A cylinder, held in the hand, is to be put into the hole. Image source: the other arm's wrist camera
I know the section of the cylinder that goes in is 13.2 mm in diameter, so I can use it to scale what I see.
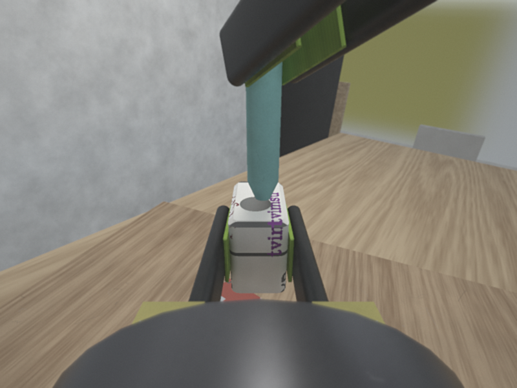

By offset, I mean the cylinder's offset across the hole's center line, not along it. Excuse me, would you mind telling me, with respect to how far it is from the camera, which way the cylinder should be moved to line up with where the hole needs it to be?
Nearer the camera

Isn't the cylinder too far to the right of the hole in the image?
Yes

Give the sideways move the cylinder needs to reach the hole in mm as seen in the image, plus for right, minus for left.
-3 mm
